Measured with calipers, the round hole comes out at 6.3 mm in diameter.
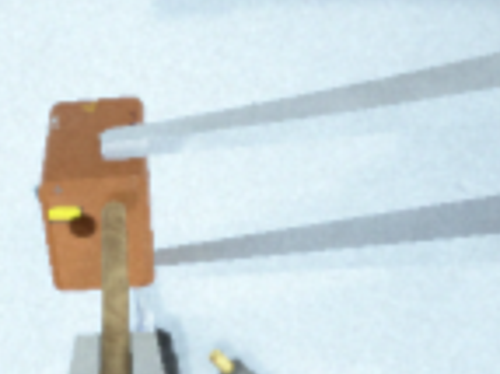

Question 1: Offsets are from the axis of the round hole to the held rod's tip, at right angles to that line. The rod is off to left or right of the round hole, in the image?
Right
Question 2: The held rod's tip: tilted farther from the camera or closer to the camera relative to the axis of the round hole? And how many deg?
2.3 deg farther
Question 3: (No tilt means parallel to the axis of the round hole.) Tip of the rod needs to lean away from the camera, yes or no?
No
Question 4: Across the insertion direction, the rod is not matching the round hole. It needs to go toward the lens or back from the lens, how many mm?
Back from the lens, 5 mm.
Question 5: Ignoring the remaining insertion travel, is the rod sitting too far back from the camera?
No.
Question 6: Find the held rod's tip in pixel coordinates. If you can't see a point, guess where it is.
[113, 210]
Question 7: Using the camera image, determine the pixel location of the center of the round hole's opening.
[82, 225]
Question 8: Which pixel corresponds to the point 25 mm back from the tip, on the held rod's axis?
[114, 277]
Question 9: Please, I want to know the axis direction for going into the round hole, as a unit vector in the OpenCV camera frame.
[0.02, -0.60, 0.80]
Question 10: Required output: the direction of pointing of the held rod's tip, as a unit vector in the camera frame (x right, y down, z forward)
[0.00, -0.56, 0.83]
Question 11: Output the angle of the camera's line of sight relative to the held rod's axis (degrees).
30.4
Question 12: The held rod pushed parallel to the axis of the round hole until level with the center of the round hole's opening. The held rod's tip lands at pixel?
[113, 208]
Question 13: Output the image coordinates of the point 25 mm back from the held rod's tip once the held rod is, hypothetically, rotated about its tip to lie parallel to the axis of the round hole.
[112, 281]
